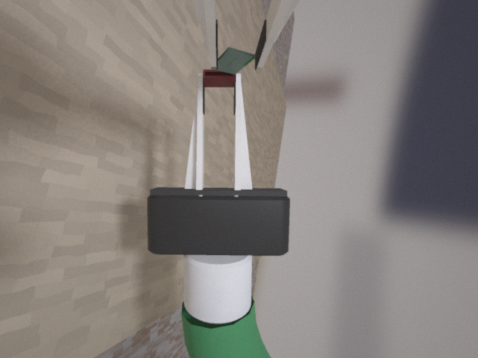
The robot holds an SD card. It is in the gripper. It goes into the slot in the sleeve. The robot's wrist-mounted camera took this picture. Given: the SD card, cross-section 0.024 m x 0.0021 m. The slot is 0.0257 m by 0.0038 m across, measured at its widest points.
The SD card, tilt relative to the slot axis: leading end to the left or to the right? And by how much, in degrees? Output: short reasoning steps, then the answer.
Leading end at [223, 70]
30 mm back along its center line: [241, 53]
If it were straight, that would be at [224, 51]
The difference has a component of 17.7 px to the right
At about 1.34 px/mm, that's 17.7 / 1.34 = 13.2 mm
Its tail end leans asin(13.2 / 30) = 26° that way, so its leading end points to the left
Answer: left, 26°
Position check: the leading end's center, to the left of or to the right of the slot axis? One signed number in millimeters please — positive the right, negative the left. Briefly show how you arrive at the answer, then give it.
Leading end at [223, 70], slot at [219, 73]
Gap along the axis ≈ 5.8 mm
Pushed straight in, it lands at [223, 73]
Its miss has a component of 3.8 px to the right
Scale that way ≈ 1.11 px/mm
Offset = 3.8 / 1.11 = 3.4 mm
Answer: 3.4
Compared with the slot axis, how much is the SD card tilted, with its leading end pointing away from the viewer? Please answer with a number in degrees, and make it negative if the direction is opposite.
-1
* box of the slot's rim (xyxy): [205, 71, 233, 75]
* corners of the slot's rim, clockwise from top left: [205, 71], [233, 71], [233, 75], [205, 75]
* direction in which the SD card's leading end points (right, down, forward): [-0.43, -0.02, 0.90]
